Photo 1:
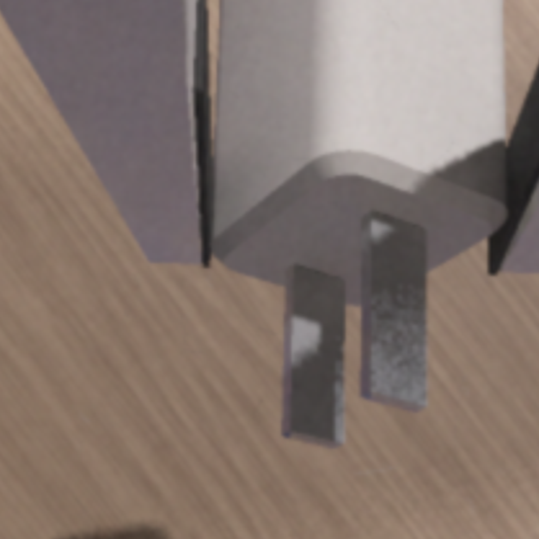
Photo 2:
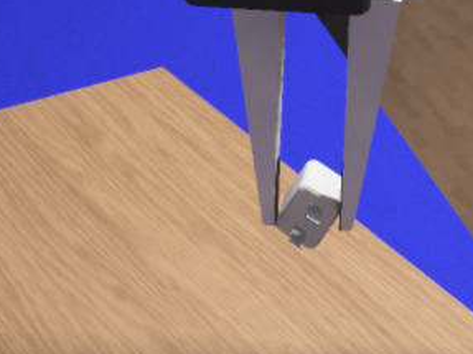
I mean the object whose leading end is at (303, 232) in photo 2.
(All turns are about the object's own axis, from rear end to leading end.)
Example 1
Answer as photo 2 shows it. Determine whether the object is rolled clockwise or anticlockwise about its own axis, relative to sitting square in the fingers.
Clockwise
